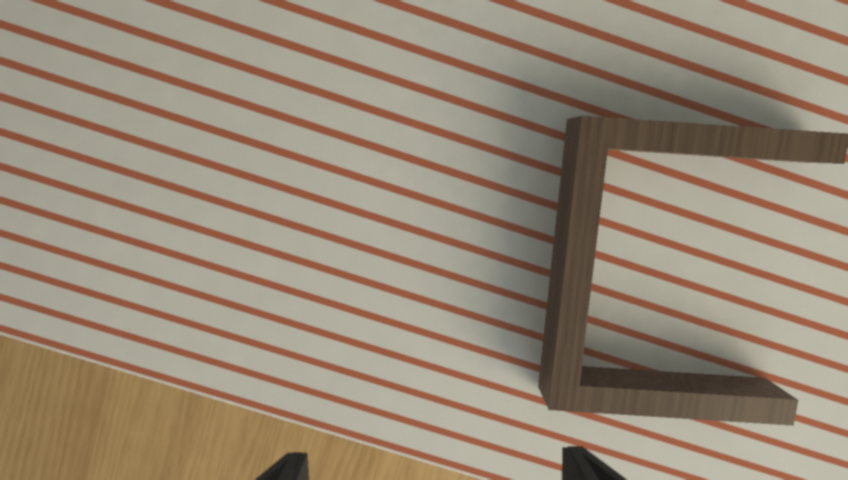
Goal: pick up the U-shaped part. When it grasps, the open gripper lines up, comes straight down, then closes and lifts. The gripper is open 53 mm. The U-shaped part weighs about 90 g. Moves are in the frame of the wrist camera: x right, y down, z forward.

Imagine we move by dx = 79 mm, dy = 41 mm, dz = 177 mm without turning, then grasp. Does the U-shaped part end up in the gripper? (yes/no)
no

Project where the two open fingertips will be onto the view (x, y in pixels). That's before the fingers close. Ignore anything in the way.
[524, 406] and [623, 403]

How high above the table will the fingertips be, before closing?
18 mm
